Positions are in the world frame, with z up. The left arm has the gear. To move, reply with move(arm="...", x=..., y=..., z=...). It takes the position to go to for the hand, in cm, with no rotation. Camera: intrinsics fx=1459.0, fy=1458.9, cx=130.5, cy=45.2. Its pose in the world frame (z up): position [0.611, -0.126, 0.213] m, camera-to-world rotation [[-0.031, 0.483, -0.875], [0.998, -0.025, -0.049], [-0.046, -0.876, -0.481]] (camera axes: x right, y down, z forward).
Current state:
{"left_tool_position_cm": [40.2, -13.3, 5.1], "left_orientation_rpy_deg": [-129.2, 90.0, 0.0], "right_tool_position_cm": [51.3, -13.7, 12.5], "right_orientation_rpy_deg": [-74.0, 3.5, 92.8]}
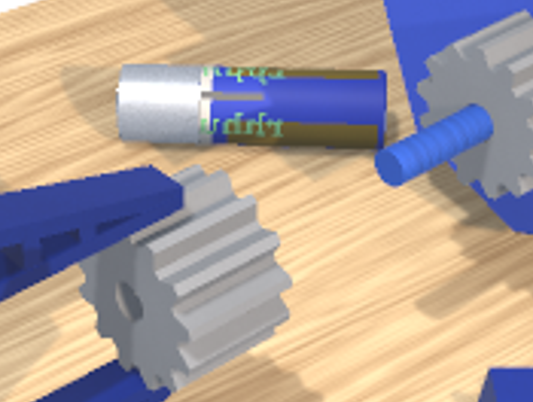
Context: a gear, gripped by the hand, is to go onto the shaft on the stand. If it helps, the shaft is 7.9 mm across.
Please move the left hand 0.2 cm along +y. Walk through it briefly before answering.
Now at [40.2, -13.3, 5.1]
Move by [0.0, 0.2, 0.0]
x: 40.2 + 0.0 = 40.2
y: -13.3 + 0.2 = -13.1
z: 5.1 + 0.0 = 5.1
Final answer: move(arm="left", x=40.2, y=-13.1, z=5.1)
